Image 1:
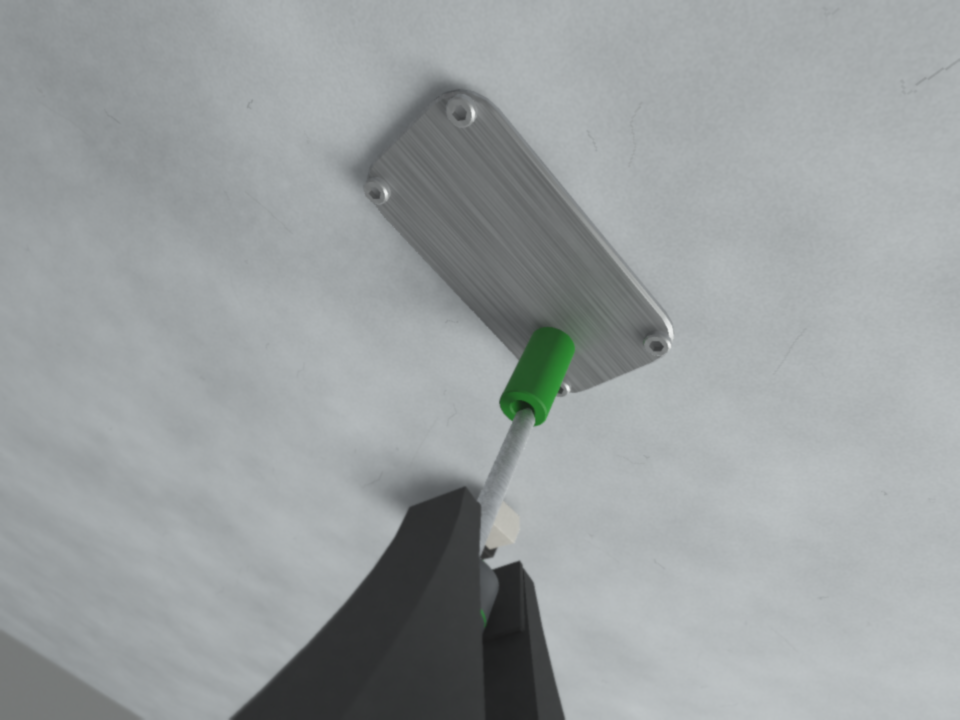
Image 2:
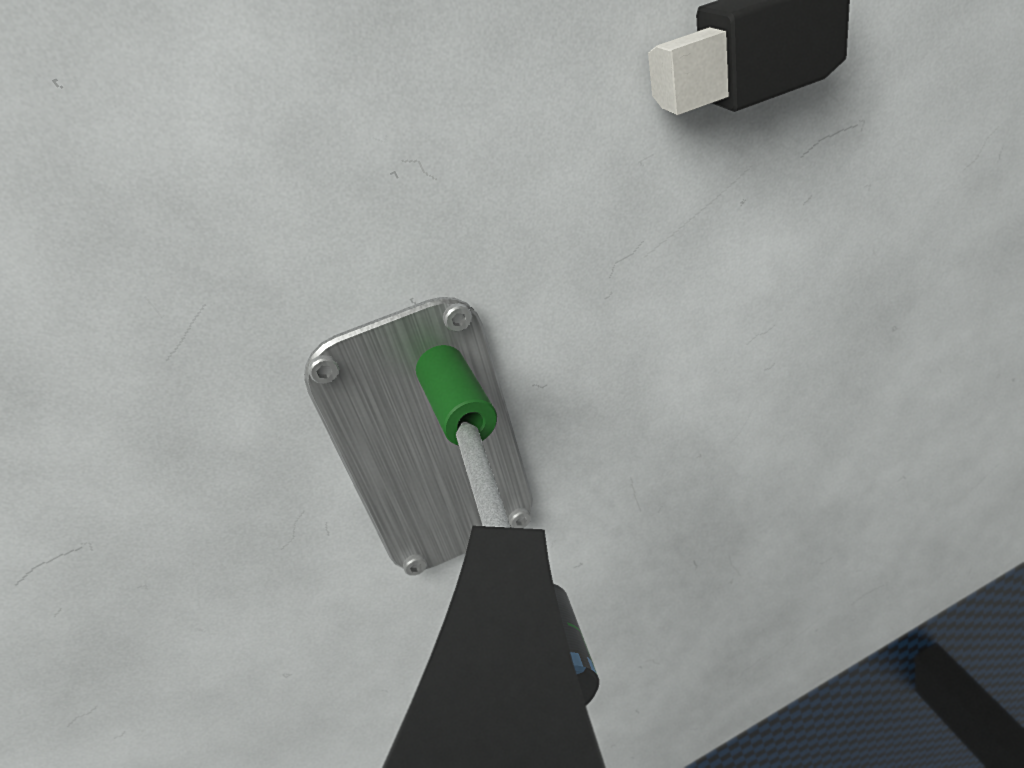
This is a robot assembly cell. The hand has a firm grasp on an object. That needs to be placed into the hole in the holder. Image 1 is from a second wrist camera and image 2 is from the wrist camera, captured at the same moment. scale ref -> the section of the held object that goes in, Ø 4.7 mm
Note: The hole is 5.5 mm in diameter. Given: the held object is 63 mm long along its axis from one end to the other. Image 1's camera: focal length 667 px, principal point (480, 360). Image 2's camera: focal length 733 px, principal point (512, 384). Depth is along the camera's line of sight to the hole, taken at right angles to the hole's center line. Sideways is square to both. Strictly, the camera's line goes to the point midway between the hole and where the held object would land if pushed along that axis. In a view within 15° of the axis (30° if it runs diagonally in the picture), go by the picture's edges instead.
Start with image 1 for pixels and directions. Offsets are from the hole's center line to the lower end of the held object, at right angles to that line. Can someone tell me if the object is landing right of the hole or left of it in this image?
It's landing right of it.
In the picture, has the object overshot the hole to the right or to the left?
It has overshot to the right.
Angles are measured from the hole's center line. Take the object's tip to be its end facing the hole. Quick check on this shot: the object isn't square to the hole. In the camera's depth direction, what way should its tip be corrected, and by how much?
Toward the camera, 7°
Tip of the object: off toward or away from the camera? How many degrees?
Away, 7°
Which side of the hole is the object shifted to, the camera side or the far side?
The camera side, 0.8 mm.
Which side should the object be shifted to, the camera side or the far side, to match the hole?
The far side, 0.8 mm.
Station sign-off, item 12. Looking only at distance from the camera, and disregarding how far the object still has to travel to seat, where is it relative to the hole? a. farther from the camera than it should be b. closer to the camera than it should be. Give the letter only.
b
